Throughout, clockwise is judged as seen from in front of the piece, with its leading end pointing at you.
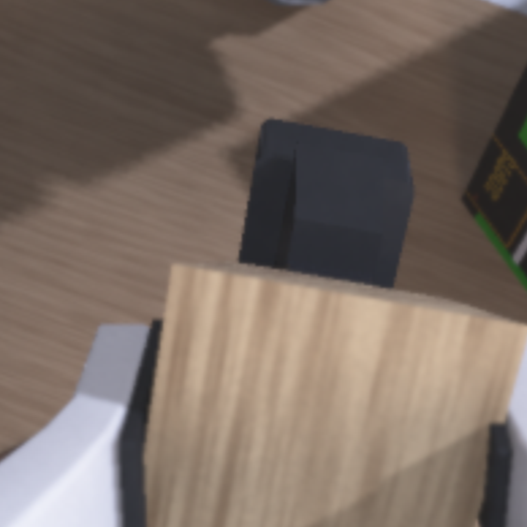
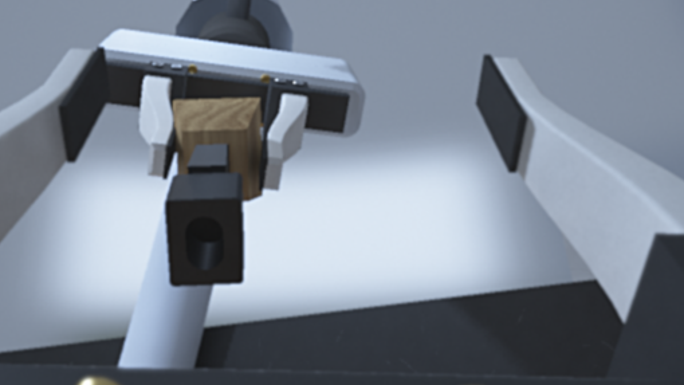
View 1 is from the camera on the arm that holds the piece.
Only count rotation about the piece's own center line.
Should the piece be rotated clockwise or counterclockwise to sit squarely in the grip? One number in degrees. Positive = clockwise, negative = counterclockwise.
9

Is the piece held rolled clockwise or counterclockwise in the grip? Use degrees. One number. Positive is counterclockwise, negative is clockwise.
9
